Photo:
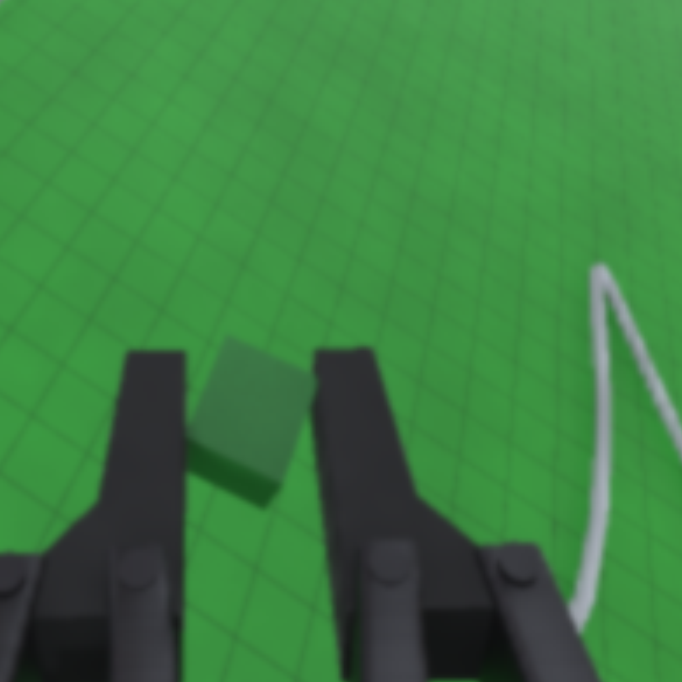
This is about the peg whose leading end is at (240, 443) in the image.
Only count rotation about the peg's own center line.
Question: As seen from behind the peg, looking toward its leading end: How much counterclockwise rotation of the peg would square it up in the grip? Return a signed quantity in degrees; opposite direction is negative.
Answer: 24

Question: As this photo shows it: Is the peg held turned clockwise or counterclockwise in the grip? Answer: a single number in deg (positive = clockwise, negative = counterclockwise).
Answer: 24

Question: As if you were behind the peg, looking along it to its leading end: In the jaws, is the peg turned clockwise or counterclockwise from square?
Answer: Clockwise

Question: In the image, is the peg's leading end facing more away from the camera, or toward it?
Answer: Away

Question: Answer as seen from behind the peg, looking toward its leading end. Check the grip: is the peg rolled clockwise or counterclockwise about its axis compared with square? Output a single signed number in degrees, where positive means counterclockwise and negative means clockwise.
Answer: -24
